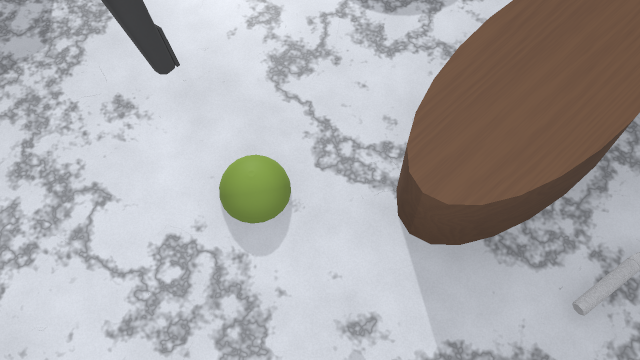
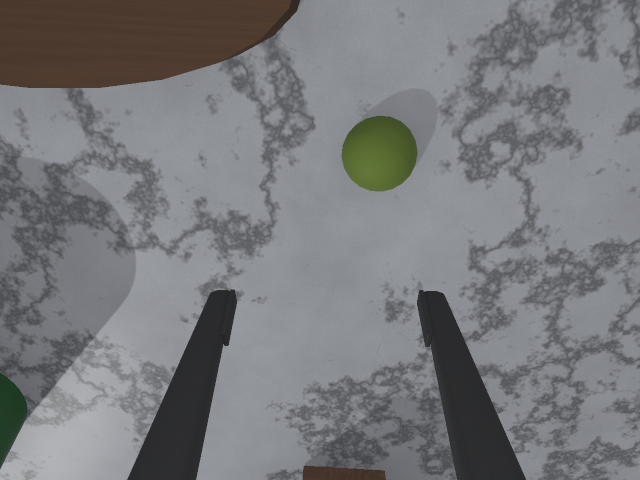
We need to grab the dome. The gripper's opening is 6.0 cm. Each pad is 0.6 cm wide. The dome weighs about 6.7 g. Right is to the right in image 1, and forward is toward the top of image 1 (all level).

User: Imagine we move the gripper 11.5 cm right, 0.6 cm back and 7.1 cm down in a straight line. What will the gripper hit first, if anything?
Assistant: The oval block
